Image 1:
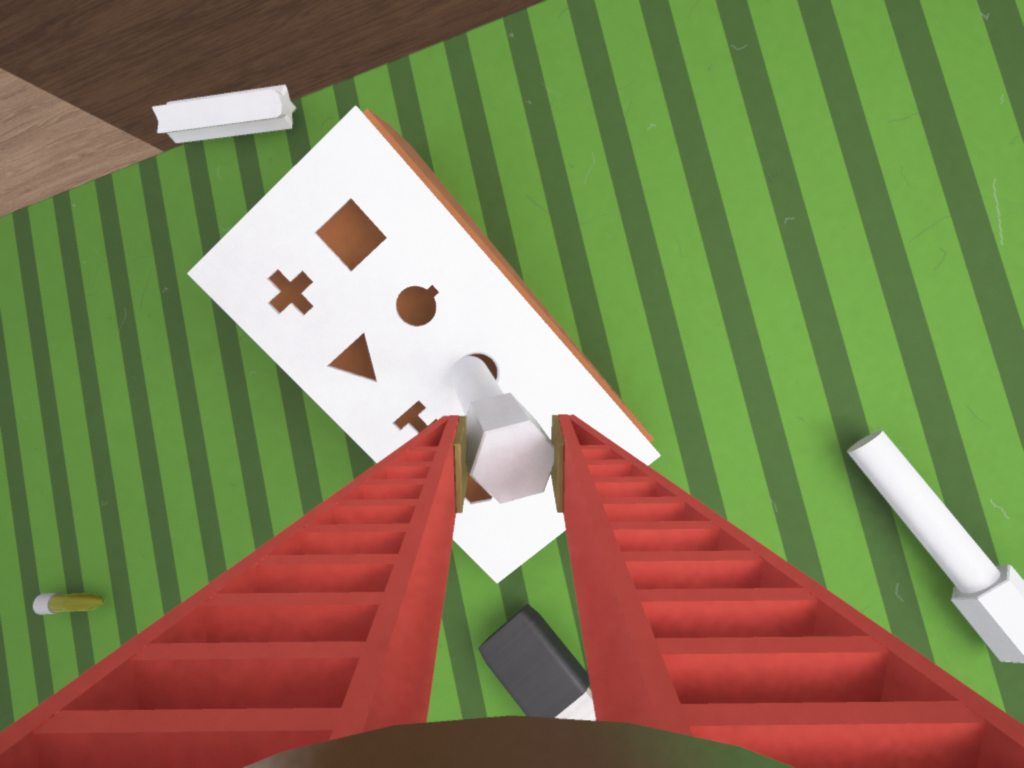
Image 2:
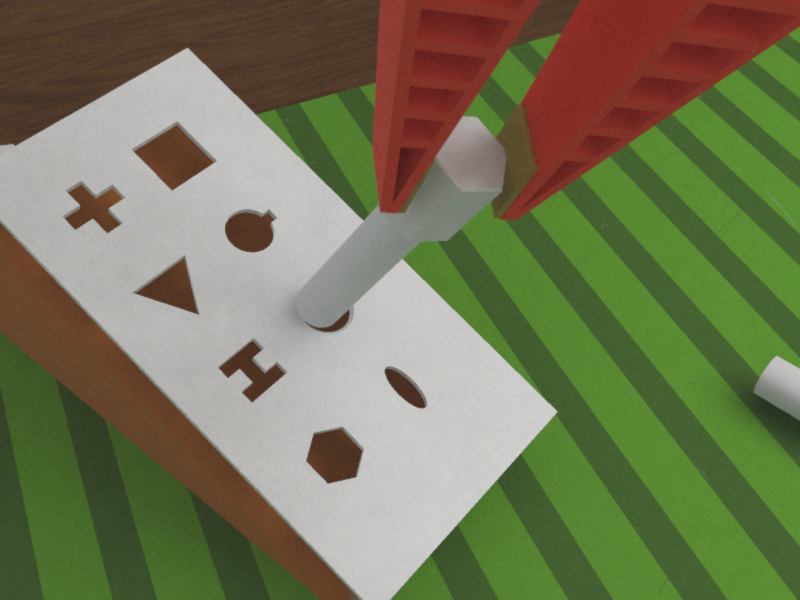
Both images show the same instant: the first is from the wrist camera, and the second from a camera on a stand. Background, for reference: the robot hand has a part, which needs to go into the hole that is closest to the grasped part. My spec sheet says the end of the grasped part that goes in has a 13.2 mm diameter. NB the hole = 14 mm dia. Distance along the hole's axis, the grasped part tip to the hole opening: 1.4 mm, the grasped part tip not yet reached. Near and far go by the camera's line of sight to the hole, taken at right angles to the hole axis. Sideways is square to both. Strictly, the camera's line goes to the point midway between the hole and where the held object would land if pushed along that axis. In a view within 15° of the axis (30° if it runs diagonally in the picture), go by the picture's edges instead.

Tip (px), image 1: [469, 374]
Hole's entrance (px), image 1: [477, 373]
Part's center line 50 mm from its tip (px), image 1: [493, 421]
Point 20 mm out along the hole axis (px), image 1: [474, 388]
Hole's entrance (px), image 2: [326, 307]
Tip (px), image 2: [317, 305]
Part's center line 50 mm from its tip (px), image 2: [402, 220]
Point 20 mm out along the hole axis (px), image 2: [344, 275]
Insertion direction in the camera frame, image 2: [-0.30, 0.43, 0.85]
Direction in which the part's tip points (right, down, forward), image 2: [-0.47, 0.41, 0.78]
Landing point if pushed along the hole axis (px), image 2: [316, 307]
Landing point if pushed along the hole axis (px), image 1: [469, 373]
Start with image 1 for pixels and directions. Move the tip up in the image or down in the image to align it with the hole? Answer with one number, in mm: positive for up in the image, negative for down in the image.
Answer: 0.1
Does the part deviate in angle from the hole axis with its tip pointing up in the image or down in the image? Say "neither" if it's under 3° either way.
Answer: neither
